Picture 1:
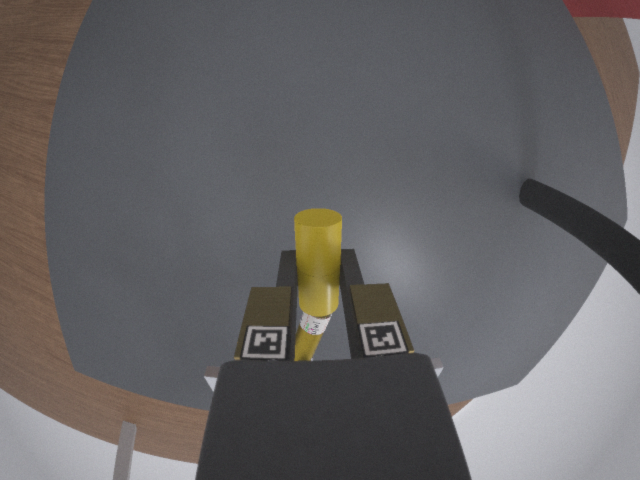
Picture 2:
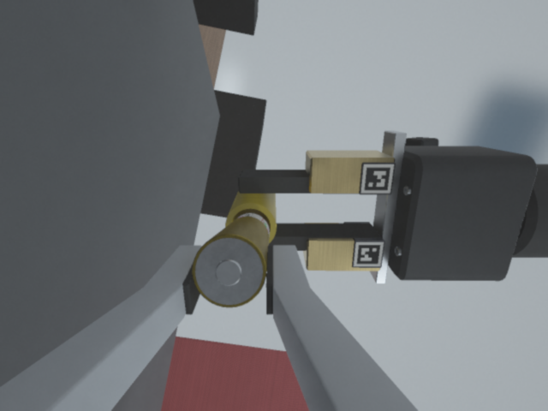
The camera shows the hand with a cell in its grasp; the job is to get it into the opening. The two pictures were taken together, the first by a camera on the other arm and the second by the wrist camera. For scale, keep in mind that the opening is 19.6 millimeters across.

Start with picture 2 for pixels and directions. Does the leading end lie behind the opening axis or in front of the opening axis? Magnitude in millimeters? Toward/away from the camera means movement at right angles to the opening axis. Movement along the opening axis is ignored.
0 mm
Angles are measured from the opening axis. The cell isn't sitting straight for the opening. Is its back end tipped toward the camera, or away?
Toward
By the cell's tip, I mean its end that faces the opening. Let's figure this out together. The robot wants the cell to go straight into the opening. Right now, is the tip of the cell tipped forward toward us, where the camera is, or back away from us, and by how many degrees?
Back away from us, 16 degrees.
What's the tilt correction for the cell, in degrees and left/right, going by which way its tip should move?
3° left
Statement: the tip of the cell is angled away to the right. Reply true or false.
true
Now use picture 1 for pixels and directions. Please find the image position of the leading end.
(319, 309)
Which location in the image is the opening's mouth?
(318, 302)
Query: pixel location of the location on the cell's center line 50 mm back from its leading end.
(301, 353)
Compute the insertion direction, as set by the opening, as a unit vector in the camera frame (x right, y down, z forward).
[-0.01, -0.88, -0.47]
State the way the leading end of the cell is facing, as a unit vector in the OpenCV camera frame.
[0.27, -0.86, -0.44]
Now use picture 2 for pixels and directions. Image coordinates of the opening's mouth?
(250, 227)
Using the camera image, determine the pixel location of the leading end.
(250, 232)
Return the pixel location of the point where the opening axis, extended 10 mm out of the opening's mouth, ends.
(249, 236)
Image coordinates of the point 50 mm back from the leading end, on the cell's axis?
(236, 257)
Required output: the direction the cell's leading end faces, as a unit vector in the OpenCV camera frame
[0.00, -0.03, 1.00]
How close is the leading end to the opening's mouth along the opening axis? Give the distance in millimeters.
5 mm
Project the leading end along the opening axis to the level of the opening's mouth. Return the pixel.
(251, 227)
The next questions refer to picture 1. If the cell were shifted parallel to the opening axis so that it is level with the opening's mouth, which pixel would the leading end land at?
(319, 302)
